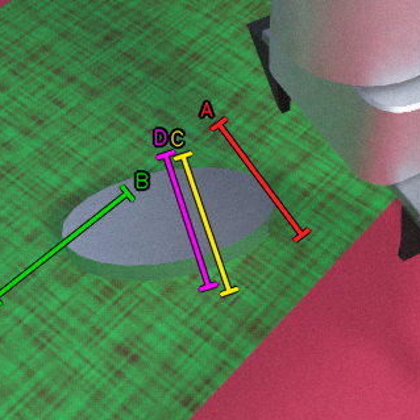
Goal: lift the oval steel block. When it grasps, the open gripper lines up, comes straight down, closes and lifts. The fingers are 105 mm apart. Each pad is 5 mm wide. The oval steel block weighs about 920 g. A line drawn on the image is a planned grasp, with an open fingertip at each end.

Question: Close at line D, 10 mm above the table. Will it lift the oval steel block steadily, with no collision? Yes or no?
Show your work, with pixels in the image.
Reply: Open fingertips: (165, 154) and (208, 286)
Way in: clear.
The fingers overlap it by 7 mm from their tips.
Width at the pads: 68 mm
Once gripped, the pads press on it about 5° from head-on.
Weight: about 920 g
Center of mass: (170, 222), 10 mm horizontally from the middle of where it's gripped
The pads can hold that.
Answer: Yes
